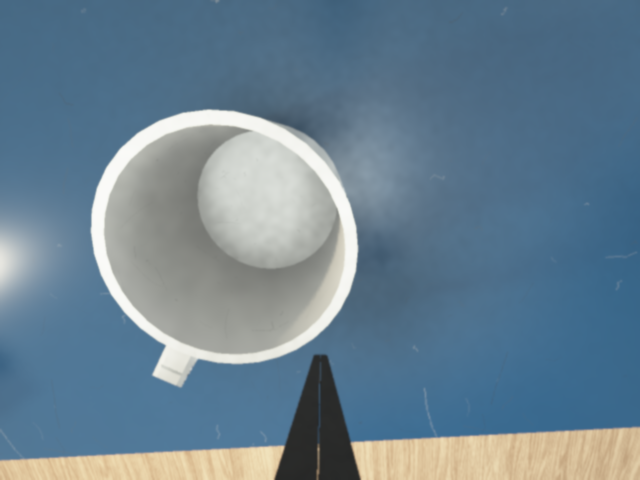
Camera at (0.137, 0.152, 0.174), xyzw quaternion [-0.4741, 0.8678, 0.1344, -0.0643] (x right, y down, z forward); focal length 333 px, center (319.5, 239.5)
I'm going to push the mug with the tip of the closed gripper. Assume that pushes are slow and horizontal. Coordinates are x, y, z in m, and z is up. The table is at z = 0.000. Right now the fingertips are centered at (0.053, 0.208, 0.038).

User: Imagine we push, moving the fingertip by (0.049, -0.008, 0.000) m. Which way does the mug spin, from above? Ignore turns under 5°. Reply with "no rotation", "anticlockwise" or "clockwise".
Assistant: no rotation
